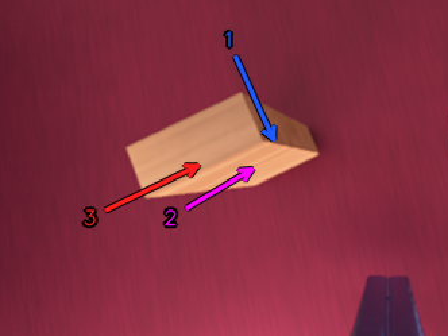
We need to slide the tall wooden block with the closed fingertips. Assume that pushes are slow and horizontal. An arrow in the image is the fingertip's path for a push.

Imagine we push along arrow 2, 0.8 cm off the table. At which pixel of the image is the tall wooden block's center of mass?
[250, 151]

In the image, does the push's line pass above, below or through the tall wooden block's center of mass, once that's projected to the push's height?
Through it

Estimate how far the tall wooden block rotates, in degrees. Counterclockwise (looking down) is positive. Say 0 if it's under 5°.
0
